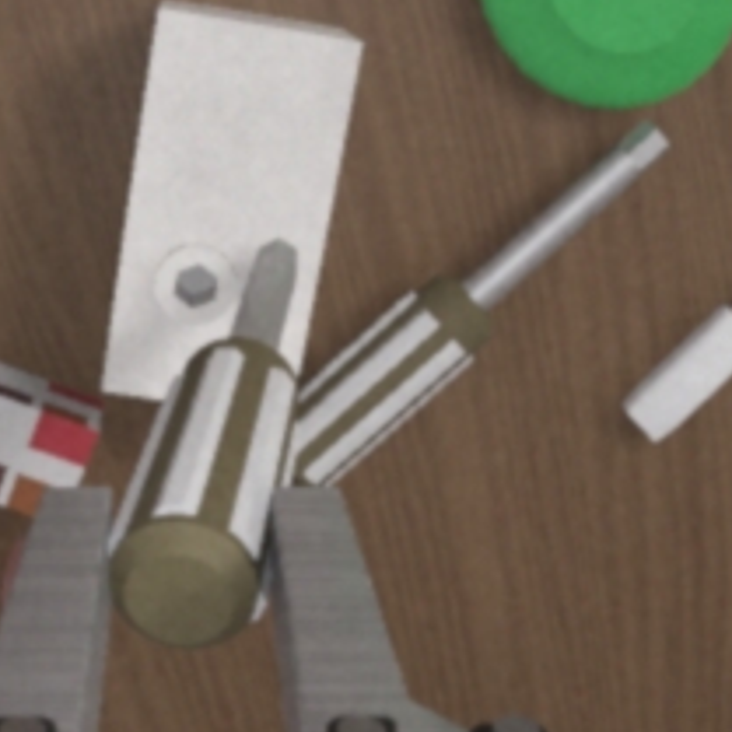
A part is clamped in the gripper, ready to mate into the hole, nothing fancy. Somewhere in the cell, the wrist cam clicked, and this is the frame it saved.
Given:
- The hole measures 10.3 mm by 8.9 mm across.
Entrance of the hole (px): (195,286)
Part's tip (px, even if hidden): (278,257)
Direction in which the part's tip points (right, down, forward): [0.16, -0.55, 0.82]

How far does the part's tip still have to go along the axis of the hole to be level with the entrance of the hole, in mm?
Can't tell exactly at this size: about 0 to 11 mm. A closer look would help.
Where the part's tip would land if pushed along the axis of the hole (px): (277,252)
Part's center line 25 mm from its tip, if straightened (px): (286,288)

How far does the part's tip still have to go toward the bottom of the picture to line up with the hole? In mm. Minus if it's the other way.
7.4

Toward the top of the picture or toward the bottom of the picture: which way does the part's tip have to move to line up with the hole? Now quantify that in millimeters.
Down, 7.4 mm

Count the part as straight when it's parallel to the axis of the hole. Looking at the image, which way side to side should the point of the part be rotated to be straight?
Left

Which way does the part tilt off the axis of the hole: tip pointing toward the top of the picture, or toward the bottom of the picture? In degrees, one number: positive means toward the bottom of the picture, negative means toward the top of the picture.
-7

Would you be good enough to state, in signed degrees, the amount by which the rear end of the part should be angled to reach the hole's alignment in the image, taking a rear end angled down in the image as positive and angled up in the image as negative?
-7°
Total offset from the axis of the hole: 18.8 mm
